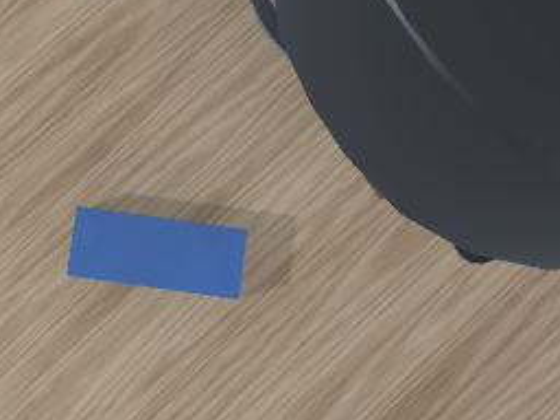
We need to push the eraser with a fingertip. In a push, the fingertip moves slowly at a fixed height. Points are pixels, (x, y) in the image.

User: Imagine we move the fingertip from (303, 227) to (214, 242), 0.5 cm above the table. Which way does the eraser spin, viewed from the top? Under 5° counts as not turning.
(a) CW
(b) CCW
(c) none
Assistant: c

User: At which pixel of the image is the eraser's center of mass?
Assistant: (157, 253)
